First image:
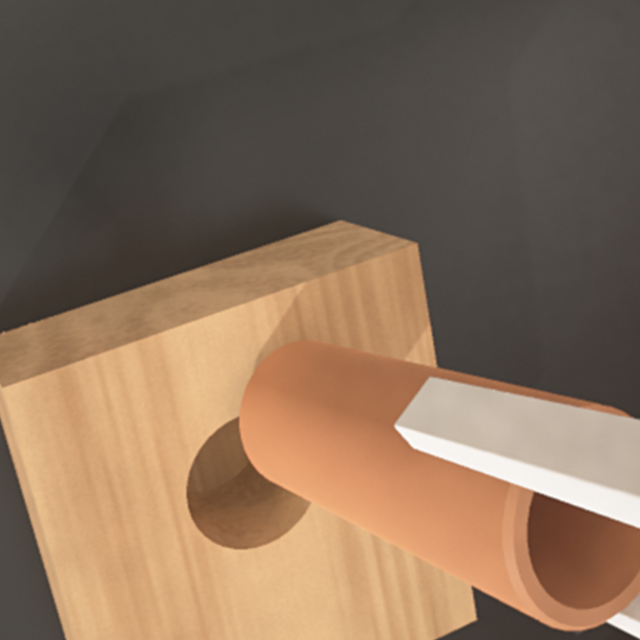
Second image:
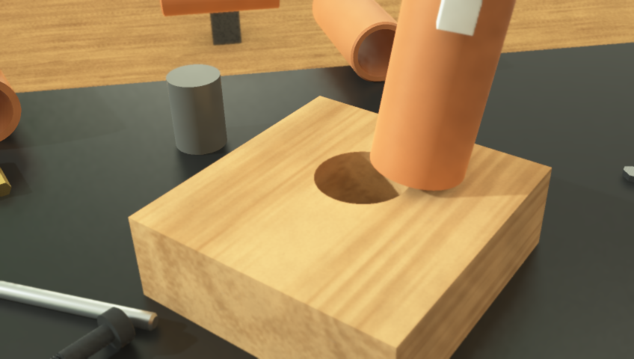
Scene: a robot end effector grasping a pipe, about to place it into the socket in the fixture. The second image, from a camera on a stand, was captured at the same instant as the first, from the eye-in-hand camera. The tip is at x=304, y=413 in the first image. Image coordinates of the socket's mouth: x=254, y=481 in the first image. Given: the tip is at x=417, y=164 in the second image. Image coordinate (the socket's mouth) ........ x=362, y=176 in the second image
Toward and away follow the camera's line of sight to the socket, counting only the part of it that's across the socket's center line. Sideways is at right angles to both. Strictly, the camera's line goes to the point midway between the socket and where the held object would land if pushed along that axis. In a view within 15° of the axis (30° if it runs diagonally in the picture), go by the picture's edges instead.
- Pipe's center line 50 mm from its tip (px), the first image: x=488, y=481
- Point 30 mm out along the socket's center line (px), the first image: x=329, y=554
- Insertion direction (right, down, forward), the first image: [-0.30, -0.17, 0.94]
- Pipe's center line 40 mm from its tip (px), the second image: x=447, y=45
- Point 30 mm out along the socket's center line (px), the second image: x=363, y=90
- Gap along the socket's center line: 2.8 mm
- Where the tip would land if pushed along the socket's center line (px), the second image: x=416, y=171
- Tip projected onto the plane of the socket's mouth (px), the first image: x=297, y=409
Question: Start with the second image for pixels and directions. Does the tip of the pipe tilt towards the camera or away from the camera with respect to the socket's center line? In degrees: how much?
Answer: Towards, 2.8°
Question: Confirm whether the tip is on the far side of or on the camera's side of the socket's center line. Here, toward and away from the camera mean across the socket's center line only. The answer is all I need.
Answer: Far side
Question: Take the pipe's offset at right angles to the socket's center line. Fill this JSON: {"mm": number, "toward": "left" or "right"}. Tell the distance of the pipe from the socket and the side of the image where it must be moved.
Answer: {"mm": 17.2, "toward": "left"}
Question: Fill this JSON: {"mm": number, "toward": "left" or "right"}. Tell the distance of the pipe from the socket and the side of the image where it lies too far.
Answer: {"mm": 17.2, "toward": "right"}
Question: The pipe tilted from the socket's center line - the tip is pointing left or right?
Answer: Left
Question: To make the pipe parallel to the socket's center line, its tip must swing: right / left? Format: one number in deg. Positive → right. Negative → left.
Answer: 9.5
